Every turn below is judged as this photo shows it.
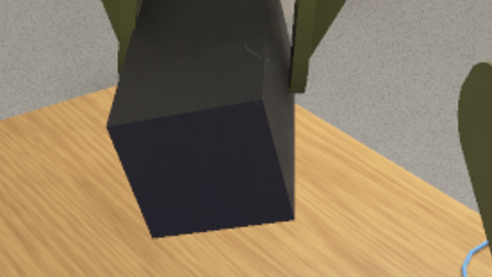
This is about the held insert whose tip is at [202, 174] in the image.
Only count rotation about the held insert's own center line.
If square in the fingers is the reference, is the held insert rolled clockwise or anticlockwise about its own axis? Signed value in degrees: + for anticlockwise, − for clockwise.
17
